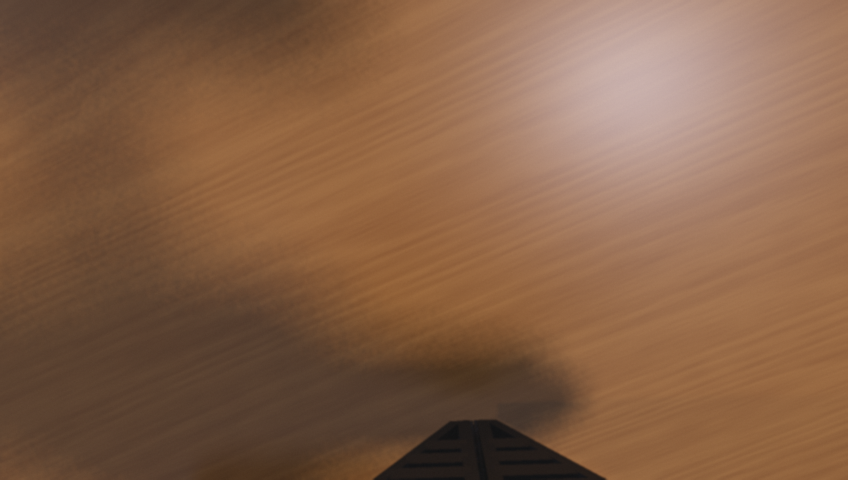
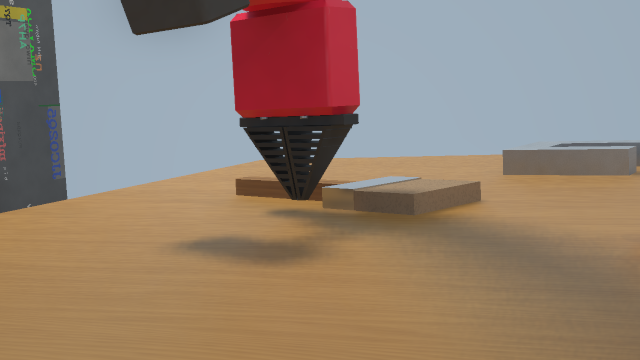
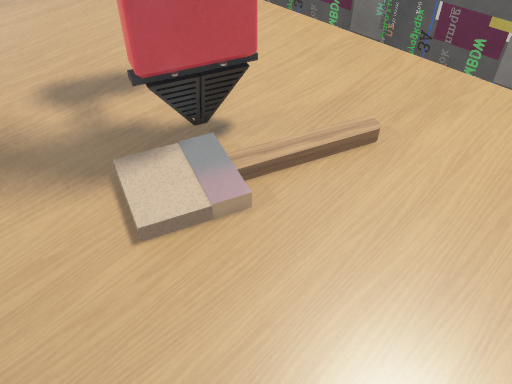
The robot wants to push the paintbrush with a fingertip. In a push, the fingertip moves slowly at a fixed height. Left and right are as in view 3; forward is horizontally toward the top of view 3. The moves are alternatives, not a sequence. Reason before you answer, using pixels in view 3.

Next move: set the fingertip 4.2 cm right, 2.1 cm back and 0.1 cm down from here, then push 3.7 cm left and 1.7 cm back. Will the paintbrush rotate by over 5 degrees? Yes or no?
Center of mass: [226, 169]
Path: [256, 141] to [202, 155]
Looking along the push, its line passes 1.9 cm right of the center of mass.
Pushing on the right turns it counterclockwise.
Answer: Yes

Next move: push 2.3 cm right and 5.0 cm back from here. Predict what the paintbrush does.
Center of mass: [226, 169]
Path: [199, 122] to [227, 167]
Looking along the push, its line passes 0.1 cm left of the center of mass.
That leaves almost no lever to turn it.
Answer: It slides along with almost no turn.

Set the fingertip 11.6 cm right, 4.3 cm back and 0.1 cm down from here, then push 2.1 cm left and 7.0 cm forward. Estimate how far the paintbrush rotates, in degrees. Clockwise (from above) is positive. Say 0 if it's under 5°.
Center of mass: [226, 169]
Path: [365, 161] to [323, 104]
Looking along the push, its line passes 9.2 cm right of the center of mass.
Pushing on the right turns it counterclockwise.
Answer: -24
